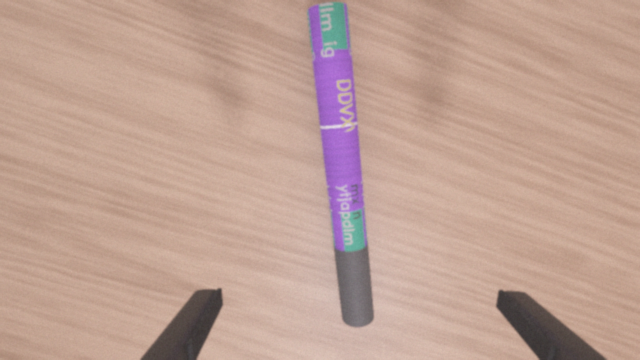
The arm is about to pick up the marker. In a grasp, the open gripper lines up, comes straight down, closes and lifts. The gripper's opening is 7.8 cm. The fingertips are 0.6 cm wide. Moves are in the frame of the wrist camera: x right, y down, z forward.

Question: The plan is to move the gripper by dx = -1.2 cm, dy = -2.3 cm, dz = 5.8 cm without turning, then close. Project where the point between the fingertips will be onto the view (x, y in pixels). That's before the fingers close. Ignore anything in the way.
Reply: [317, 201]

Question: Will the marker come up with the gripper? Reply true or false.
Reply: true

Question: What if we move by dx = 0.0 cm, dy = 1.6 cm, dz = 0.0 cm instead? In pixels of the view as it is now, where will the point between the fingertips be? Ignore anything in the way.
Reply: [359, 352]
